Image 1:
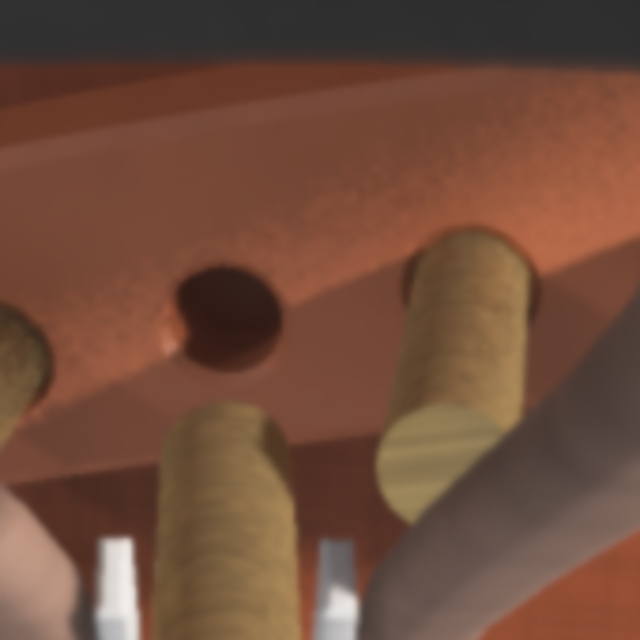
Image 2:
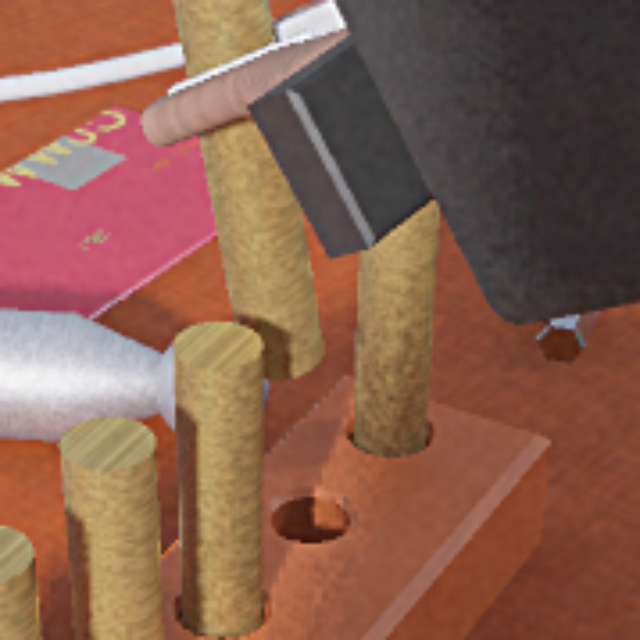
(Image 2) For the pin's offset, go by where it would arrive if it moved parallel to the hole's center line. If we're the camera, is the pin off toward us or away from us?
toward us

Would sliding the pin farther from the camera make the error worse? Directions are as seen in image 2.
No

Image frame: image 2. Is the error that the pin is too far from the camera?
No

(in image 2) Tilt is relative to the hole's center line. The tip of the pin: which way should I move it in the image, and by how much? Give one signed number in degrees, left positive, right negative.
8°

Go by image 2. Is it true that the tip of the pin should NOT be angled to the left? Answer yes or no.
no

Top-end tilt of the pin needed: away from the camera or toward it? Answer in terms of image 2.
The top end needs tilting 4° away from the camera.

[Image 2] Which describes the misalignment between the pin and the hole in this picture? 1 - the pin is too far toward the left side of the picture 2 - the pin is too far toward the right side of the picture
1

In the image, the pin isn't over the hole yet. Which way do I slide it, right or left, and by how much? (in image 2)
Right, 3.8 mm
